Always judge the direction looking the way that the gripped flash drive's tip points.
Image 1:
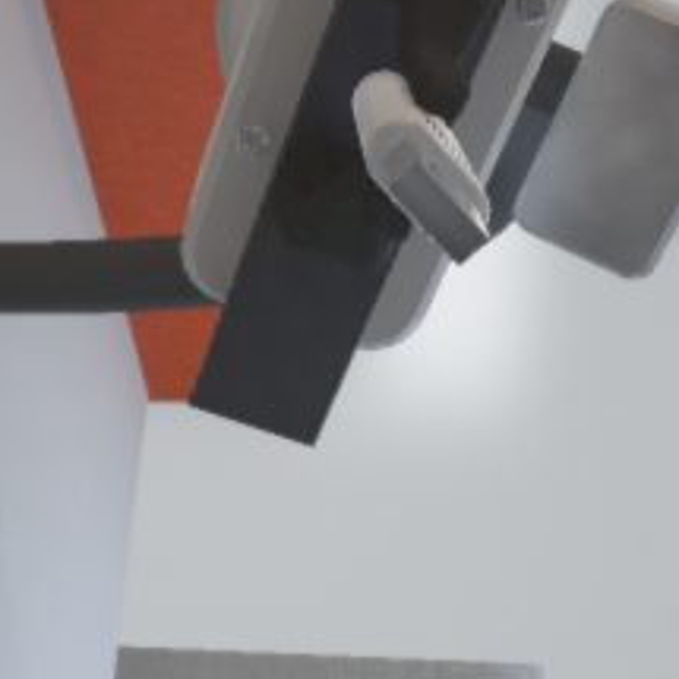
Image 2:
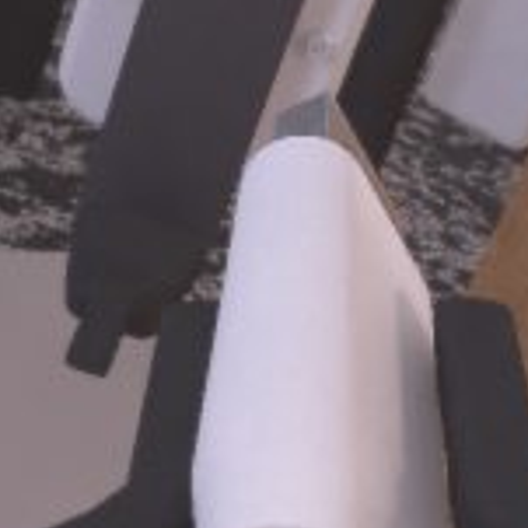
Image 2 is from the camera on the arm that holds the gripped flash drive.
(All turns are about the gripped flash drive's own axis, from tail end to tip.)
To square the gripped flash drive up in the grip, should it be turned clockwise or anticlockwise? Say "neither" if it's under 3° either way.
Clockwise

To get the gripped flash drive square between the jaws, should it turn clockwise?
Yes

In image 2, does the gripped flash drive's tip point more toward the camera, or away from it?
Away
